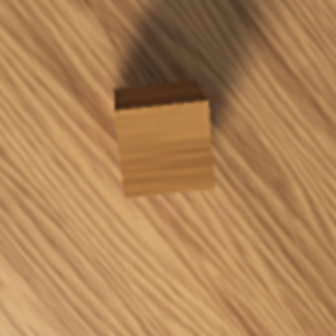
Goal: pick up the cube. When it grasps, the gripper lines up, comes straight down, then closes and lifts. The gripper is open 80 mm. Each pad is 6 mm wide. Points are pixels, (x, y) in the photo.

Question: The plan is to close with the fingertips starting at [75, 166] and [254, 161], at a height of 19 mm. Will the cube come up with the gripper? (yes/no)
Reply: yes
